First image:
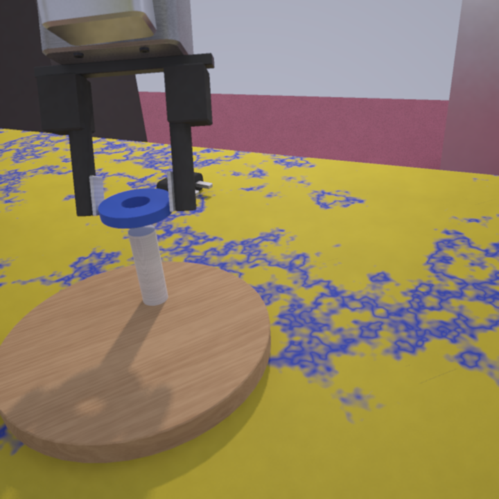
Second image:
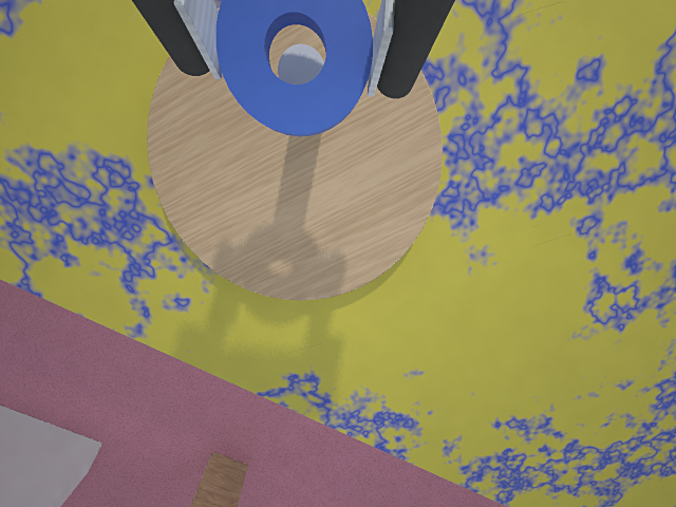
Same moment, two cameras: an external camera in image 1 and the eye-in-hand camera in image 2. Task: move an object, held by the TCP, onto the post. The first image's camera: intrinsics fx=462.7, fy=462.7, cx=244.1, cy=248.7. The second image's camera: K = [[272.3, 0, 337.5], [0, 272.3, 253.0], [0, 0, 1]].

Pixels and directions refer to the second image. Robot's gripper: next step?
It's lined up and straight, so push it straight on.
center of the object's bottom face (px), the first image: (137, 212)
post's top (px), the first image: (141, 230)
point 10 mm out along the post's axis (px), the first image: (138, 214)
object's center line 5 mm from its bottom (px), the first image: (136, 204)
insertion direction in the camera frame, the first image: [0.08, 0.87, 0.48]
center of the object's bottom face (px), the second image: (298, 58)
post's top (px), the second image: (301, 72)
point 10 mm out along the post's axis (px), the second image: (298, 60)
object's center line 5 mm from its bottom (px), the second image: (296, 51)
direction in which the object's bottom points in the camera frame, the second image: [-0.03, -0.30, 0.95]
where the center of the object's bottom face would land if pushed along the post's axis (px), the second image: (301, 72)
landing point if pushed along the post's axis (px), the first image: (141, 230)
